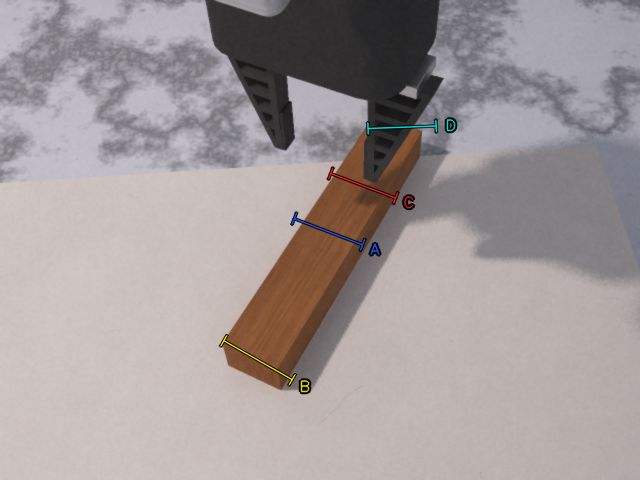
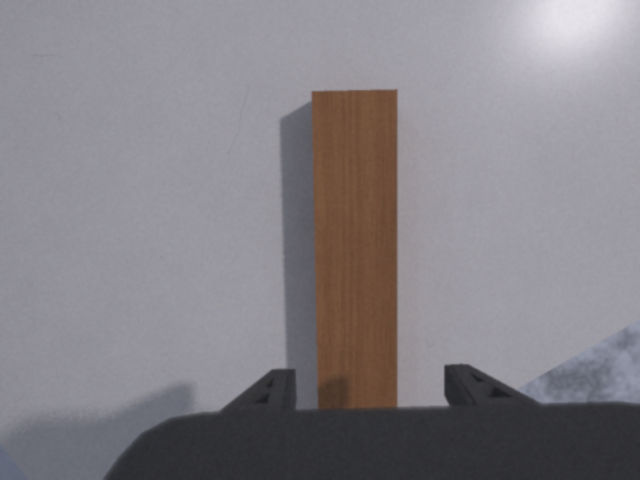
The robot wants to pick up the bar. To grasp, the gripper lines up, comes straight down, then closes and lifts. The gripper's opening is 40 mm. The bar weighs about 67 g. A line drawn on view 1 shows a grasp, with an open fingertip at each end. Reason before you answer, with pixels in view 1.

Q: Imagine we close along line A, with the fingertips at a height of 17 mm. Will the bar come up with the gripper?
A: Open fingertips: (294, 218) and (362, 244)
Way in: clear.
The fingers overlap it by 6 mm from their tips.
Width at the pads: 29 mm
Once gripped, the pads press on it head-on.
Weight: about 67 g
Center of mass: (331, 240), 0 mm horizontally from the middle of where it's gripped
The pads can hold that.
Answer: Yes
